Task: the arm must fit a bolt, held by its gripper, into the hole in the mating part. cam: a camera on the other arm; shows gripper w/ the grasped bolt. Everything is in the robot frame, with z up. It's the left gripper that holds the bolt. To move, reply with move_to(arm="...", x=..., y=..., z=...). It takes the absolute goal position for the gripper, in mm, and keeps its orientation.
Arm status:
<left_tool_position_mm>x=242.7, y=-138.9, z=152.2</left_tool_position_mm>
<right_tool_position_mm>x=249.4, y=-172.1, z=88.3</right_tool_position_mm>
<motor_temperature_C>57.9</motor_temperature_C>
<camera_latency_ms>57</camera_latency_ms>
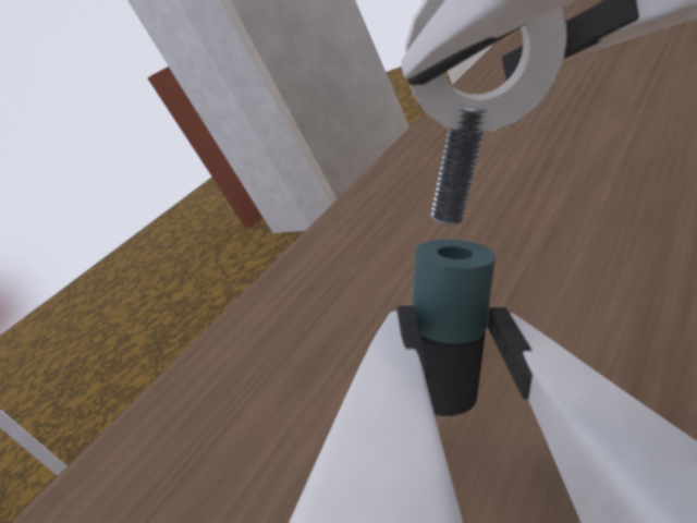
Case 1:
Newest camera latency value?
57 ms
